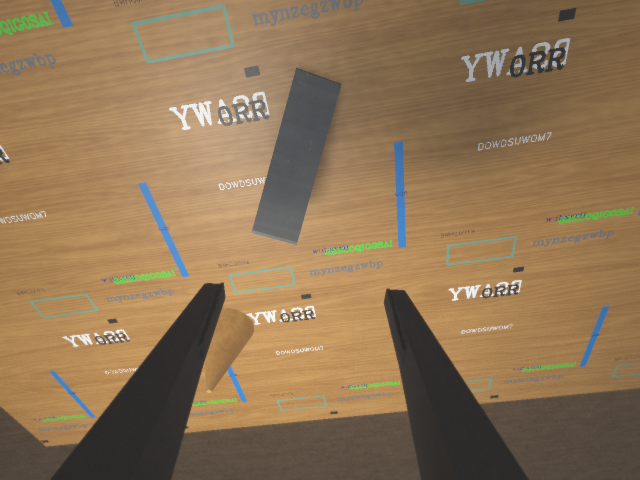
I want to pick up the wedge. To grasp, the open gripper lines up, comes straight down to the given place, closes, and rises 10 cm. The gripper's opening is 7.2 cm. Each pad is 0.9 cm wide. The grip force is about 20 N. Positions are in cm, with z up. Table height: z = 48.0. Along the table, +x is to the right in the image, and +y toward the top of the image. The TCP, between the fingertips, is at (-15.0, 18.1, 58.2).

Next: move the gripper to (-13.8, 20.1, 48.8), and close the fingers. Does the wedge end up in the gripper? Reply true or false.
false

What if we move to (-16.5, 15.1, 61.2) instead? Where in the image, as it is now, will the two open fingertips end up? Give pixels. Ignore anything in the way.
(183, 391) and (354, 396)

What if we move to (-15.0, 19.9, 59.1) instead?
(212, 270) and (393, 277)
